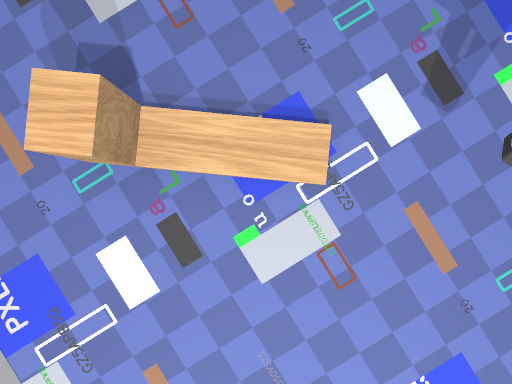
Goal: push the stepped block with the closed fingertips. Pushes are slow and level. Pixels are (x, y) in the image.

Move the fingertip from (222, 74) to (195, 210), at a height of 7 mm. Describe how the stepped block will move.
It slides, and turns clockwise by about 55° (seen from above).
